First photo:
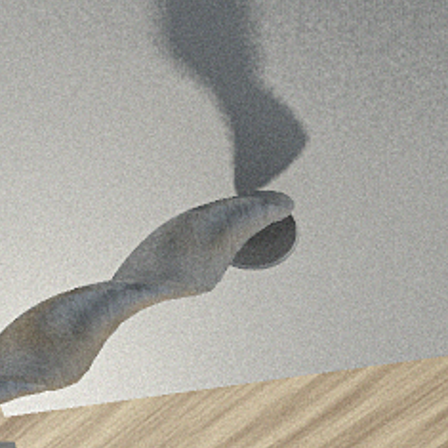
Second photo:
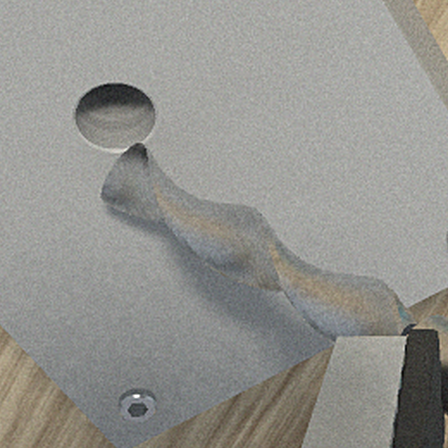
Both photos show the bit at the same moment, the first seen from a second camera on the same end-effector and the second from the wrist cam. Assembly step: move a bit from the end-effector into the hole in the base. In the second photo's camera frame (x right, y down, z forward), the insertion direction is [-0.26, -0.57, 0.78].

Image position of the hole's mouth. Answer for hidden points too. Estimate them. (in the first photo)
[252, 233]
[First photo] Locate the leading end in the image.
[262, 207]
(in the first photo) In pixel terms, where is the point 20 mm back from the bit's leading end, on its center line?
[116, 303]
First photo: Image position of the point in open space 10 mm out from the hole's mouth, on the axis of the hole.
[248, 298]
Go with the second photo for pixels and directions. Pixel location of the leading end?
[123, 172]
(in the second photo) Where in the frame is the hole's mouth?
[115, 118]
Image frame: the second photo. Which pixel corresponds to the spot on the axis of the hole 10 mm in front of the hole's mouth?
[118, 174]
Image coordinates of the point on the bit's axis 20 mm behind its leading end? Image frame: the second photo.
[251, 249]
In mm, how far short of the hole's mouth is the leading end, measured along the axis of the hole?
3 mm
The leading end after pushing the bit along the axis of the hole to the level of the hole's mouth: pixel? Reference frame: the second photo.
[122, 157]
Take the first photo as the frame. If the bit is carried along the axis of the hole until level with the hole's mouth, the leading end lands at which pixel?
[263, 190]
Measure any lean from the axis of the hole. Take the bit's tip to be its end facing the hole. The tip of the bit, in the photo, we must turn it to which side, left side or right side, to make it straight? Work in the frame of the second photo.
right
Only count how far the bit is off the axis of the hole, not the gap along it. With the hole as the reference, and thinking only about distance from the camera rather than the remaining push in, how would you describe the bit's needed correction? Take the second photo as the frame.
Closer to the camera
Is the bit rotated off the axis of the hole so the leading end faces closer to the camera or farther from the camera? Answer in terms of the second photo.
Farther
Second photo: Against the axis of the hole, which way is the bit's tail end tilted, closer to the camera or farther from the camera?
Closer
